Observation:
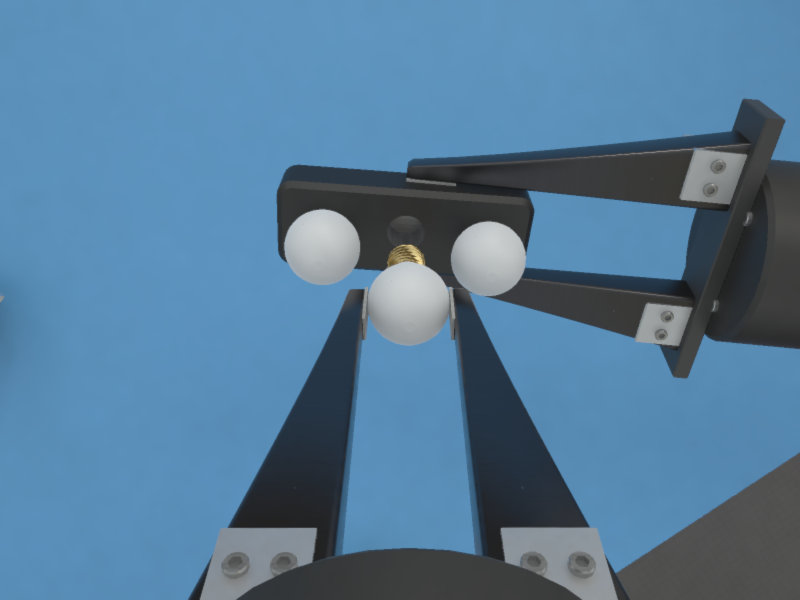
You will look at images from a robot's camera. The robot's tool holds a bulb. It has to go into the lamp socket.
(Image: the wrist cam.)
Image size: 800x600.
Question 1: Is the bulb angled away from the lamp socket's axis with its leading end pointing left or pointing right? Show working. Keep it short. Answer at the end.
Leading end at (406, 259)
30 mm back along its center line: (409, 310)
If it were straight, that would be at (405, 311)
The difference has a component of 3.3 px right
At about 3.51 px/mm, that's 3.3 / 3.51 = 0.9 mm
Its back end leans asin(0.9 / 30) = 2° that way, so its leading end points left
So: left

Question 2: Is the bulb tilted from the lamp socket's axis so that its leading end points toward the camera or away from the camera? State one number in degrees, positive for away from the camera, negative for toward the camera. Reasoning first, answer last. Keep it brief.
Leading end at (406, 259)
30 mm back along its center line: (409, 310)
If it were straight, that would be at (405, 311)
The difference has a component of 0.3 px toward the camera
At about 2.93 px/mm, that's 0.3 / 2.93 = 0.1 mm
Its back end leans asin(0.1 / 30) = 0° that way
So: 0

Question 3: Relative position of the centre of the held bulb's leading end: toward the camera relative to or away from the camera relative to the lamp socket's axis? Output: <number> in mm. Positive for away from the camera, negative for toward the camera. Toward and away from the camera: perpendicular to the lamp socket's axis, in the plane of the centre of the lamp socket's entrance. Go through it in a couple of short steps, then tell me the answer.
Leading end at (406, 259), lamp socket at (405, 232)
Gap along the axis ≈ 14.7 mm
Pushed straight in, it lands at (406, 238)
Its miss has a component of 5.9 px away from the camera
Scale that way ≈ 2.64 px/mm
Offset = 5.9 / 2.64 = 2.2 mm
So: 2.2
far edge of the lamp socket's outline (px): (405, 249)
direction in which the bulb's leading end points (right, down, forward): [-0.03, -0.53, 0.85]
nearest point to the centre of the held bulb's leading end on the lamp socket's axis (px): (405, 253)
